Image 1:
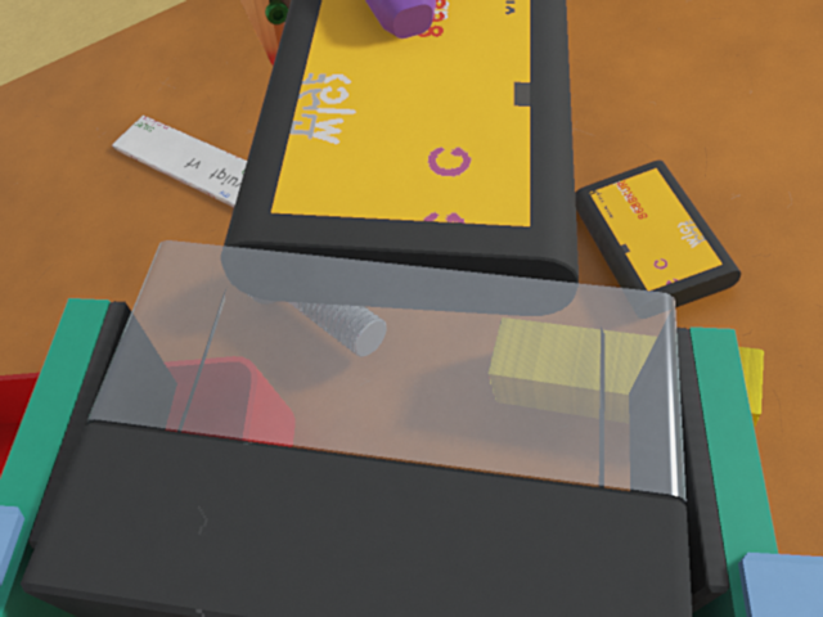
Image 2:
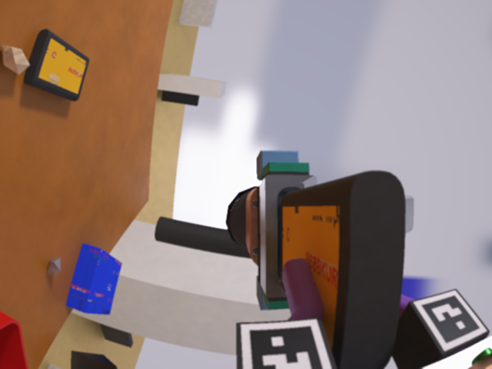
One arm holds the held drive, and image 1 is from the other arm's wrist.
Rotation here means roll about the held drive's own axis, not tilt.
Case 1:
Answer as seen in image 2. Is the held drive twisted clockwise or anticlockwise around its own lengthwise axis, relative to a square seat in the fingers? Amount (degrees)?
0°
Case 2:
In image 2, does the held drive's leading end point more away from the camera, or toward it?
away
